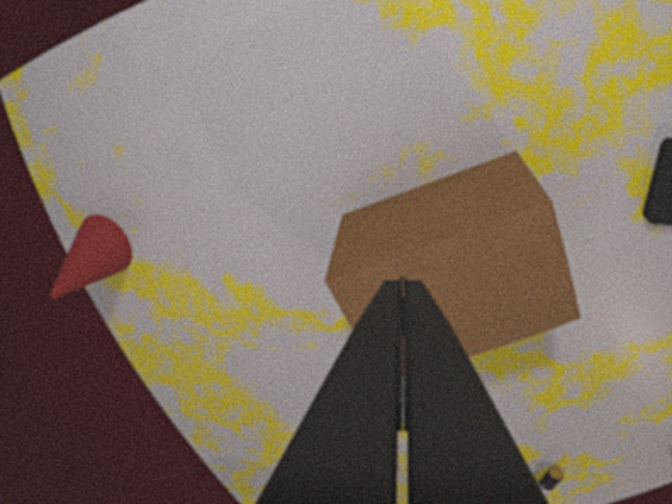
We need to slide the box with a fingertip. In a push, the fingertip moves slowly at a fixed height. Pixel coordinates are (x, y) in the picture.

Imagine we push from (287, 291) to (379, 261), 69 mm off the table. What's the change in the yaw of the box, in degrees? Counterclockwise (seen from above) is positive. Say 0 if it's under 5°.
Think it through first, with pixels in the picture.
In the picture, it goes mostly right.
The center of mass is at (453, 264). Projected to the push's height, it's at (457, 286).
The push's line passes above the center of mass.
Pushing right, above the center of mass, turns it clockwise.
Answer: -14
